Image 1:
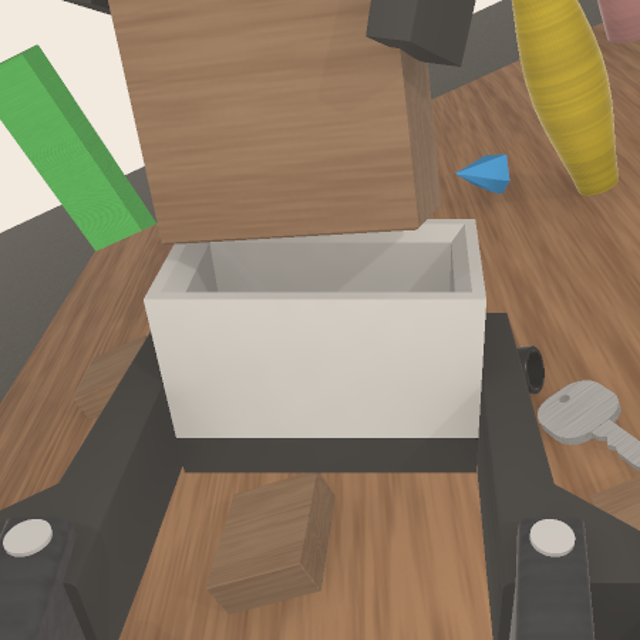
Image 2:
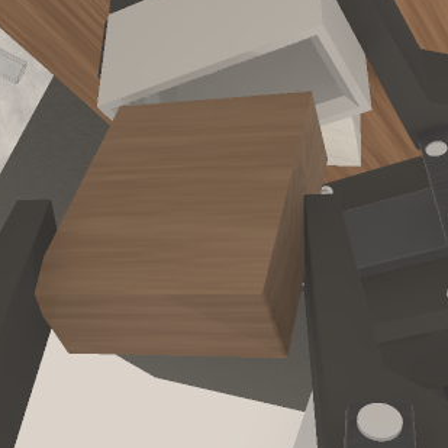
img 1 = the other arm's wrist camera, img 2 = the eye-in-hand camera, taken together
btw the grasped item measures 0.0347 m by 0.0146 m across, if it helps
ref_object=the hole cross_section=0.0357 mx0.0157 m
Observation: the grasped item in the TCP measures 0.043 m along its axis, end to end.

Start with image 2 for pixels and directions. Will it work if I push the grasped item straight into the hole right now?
No. Tilt the grasped item's tail end 12° right and 10° farther from the camera, pivoting on its leading end. Roll it 11° counterclockwise, as seen from its tail end. Move the grasped item 0.0020 m right and 0.0010 m closer to the camera. Then push it straight in.

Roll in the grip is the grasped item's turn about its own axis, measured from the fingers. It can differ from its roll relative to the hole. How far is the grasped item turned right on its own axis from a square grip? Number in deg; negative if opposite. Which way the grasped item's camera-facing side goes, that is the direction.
-13

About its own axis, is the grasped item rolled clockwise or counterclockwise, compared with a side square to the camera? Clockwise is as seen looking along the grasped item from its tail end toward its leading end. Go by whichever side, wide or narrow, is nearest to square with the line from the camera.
counterclockwise
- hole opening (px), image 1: (324, 255)
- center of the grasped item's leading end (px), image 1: (305, 225)
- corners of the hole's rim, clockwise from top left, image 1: (207, 230), (451, 230), (455, 284), (180, 284)
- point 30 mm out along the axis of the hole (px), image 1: (306, 25)
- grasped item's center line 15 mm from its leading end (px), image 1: (287, 110)
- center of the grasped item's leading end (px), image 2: (224, 131)
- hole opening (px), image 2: (235, 108)
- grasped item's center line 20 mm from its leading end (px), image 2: (196, 211)
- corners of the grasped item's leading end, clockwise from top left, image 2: (120, 105), (312, 90), (328, 157), (148, 167)
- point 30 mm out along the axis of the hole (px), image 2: (235, 253)
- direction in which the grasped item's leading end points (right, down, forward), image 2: [0.18, -0.72, 0.67]
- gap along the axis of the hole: 0.0045 m
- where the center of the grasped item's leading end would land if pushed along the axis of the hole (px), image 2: (224, 111)
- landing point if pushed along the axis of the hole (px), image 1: (308, 255)
